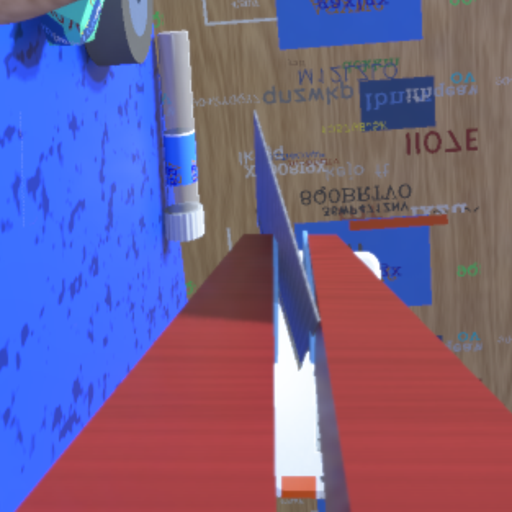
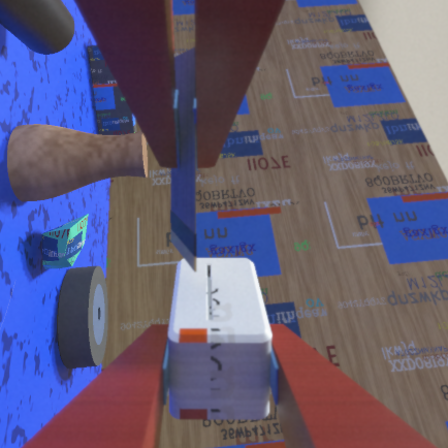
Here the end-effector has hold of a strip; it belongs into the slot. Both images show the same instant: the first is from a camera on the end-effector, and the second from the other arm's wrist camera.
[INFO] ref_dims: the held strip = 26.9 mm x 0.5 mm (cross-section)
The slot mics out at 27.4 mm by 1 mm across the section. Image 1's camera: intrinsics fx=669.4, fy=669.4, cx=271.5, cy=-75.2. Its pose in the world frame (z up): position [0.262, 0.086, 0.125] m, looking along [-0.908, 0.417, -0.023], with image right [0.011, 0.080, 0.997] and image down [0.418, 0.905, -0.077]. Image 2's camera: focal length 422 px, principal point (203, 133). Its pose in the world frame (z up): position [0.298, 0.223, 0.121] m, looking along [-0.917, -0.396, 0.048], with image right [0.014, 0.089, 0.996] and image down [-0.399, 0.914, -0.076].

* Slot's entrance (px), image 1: (316, 360)
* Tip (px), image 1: (277, 292)
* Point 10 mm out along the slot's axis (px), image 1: (320, 361)
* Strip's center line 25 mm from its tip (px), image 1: (279, 263)
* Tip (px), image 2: (182, 254)
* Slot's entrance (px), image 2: (209, 288)
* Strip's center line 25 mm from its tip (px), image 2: (182, 168)
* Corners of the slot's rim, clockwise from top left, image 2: (207, 264), (210, 264), (212, 318), (207, 318)
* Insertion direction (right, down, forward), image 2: [0.00, 0.99, 0.16]
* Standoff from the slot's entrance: 4 mm
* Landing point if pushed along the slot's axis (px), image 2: (182, 268)
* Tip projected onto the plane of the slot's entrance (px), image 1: (277, 293)
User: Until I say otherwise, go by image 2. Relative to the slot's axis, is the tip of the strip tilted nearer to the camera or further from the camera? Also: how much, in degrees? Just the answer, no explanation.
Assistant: 6° nearer
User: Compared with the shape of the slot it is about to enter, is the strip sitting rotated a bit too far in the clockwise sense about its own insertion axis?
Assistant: No
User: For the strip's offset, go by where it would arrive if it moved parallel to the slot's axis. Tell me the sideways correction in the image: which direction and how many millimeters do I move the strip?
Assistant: Right, 7 mm
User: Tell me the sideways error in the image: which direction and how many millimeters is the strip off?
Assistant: Left, 7 mm
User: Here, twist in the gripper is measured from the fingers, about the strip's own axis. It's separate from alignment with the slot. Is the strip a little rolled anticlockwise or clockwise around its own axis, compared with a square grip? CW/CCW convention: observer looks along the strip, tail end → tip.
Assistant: Anticlockwise
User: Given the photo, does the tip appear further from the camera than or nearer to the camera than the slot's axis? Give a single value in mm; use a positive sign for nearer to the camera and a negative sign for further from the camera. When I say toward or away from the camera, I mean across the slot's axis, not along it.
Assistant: -11
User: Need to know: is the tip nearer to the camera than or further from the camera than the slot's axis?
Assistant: Further
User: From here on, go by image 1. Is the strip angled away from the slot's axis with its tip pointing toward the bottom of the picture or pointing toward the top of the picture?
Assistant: Down
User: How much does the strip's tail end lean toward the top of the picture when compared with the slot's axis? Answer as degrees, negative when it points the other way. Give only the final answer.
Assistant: +6
